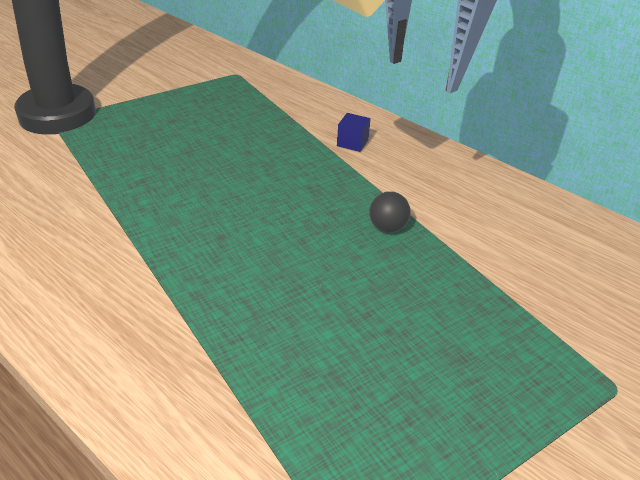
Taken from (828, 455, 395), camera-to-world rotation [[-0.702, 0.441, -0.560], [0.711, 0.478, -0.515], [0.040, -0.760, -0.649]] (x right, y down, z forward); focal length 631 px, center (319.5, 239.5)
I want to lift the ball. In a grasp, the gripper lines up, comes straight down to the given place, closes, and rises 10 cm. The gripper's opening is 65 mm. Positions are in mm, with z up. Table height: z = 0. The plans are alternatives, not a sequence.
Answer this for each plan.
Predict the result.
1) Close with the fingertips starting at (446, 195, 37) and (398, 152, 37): It slips out of the fingers as they lift.
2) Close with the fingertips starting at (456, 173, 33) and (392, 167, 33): It slips out of the fingers as they lift.
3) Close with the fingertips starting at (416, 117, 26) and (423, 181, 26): A finger hits the ball on the way in.
